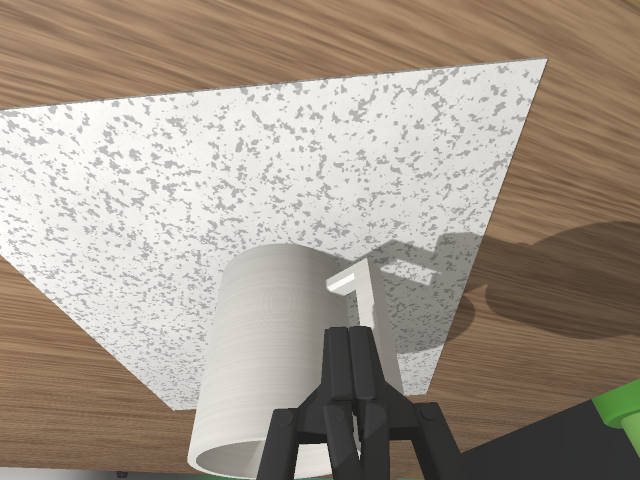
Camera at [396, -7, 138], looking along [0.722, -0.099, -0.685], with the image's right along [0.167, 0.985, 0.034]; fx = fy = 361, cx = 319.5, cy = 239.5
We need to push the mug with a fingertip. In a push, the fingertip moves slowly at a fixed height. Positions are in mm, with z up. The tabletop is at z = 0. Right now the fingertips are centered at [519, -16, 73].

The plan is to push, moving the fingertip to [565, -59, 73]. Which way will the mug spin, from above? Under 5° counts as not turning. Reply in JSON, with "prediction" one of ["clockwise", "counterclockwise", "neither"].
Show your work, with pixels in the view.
The push goes from [347, 337] to [267, 393].
In the view, it goes mostly left.
The center of mass is at [289, 343]. Projected to the push's height, it's at [288, 399].
The push's line passes above the center of mass.
Pushing left, above the center of mass, turns it counterclockwise.
Answer: {"prediction": "counterclockwise"}
